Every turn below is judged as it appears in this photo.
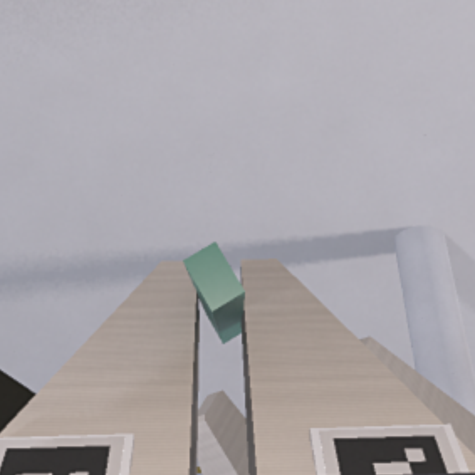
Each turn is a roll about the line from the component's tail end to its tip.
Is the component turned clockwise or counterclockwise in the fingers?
counterclockwise
